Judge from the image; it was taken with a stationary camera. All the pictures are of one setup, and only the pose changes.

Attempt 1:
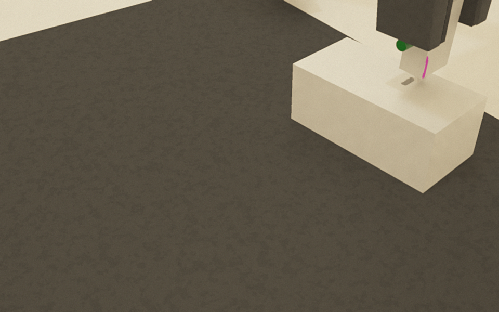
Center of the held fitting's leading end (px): (419, 79)
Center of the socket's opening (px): (408, 81)
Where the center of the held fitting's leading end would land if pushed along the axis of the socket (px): (419, 82)

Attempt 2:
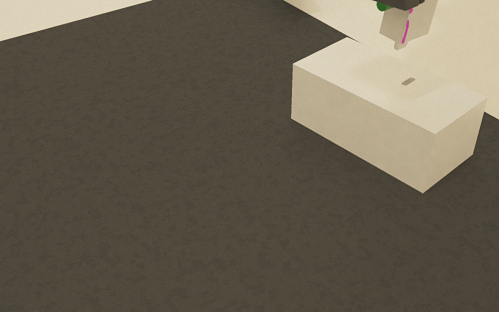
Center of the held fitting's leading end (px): (399, 47)
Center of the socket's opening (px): (408, 81)
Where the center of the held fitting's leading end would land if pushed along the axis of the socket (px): (395, 79)

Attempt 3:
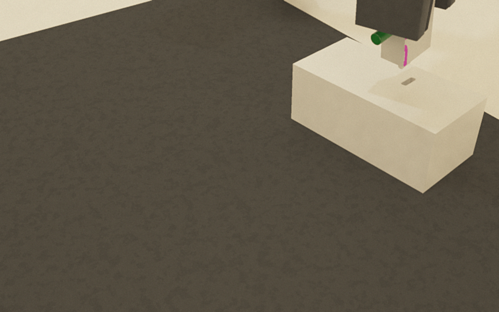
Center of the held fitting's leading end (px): (404, 65)
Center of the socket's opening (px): (408, 81)
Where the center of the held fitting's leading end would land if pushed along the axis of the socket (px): (402, 81)

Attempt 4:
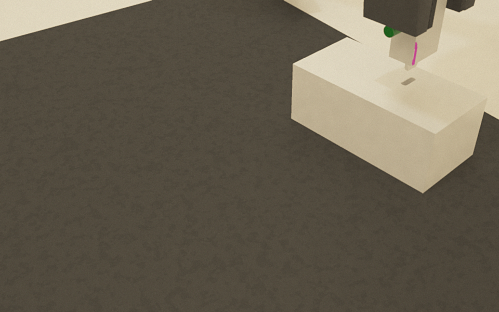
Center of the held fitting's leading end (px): (410, 67)
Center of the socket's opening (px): (408, 81)
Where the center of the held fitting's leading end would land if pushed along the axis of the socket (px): (408, 81)

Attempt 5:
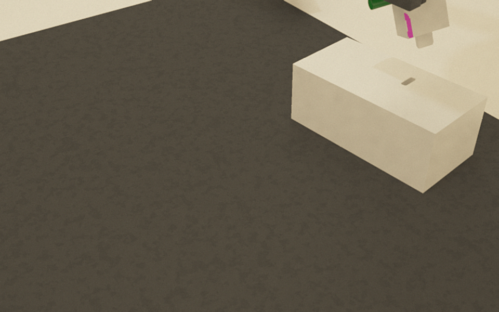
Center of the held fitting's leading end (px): (425, 46)
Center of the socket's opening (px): (408, 81)
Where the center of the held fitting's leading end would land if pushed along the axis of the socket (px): (420, 76)

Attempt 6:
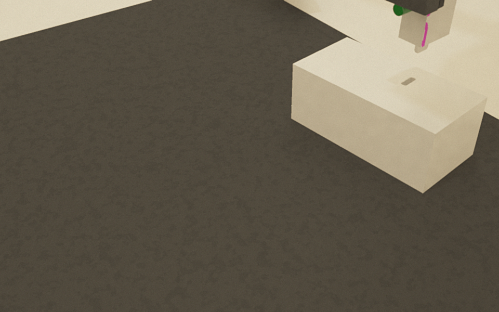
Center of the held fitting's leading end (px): (420, 50)
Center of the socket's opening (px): (408, 81)
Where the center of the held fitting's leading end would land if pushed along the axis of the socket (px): (414, 83)

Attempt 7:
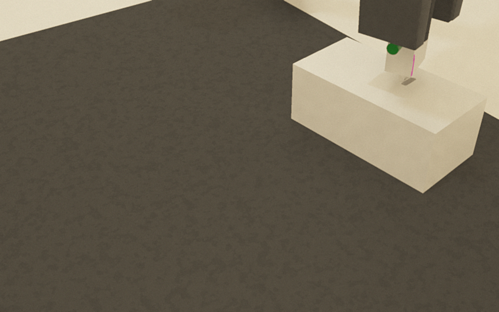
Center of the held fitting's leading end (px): (402, 78)
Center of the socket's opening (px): (408, 81)
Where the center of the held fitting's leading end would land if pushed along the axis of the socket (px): (402, 78)

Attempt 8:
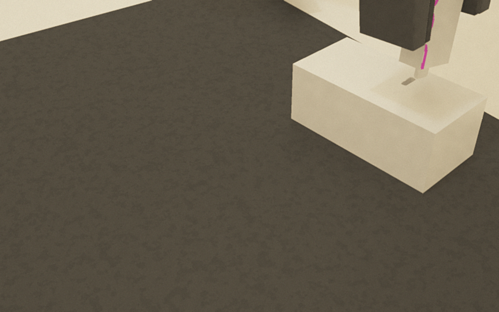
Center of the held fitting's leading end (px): (420, 77)
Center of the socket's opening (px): (408, 81)
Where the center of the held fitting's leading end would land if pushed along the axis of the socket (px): (418, 85)
